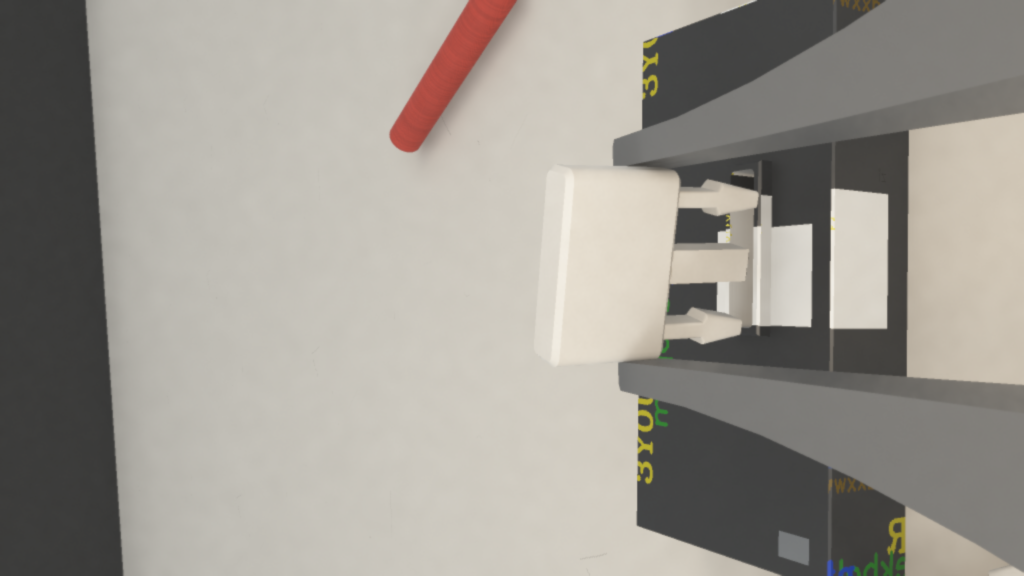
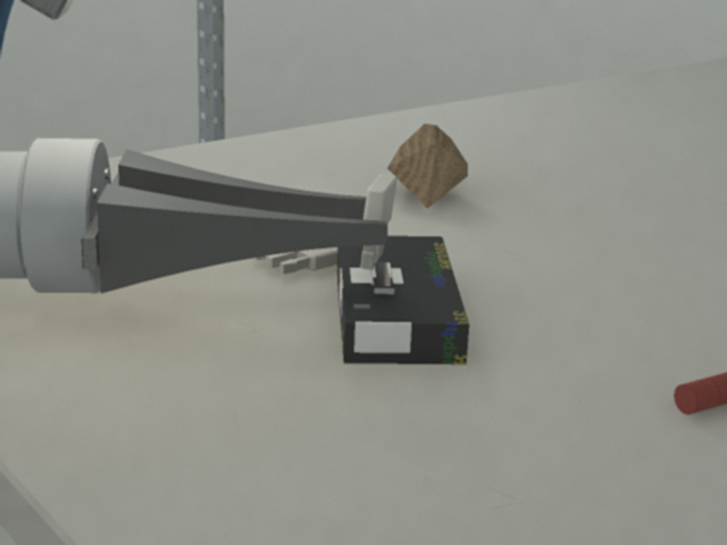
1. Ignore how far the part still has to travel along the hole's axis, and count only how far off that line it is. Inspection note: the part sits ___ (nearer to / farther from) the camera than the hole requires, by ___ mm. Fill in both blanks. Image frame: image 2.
Farther from, 2.4 mm

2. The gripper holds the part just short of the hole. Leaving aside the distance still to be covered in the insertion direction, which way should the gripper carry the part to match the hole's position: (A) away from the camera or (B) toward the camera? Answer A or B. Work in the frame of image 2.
B

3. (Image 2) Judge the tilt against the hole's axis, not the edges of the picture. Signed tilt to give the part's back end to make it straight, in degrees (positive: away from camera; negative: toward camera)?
-4°

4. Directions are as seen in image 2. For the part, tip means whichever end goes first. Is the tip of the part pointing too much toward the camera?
Yes

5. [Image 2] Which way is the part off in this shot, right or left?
It's off to the left.

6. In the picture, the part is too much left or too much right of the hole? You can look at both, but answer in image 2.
Too much left

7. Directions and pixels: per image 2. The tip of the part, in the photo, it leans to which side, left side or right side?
left

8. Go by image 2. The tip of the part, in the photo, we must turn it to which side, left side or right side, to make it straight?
right
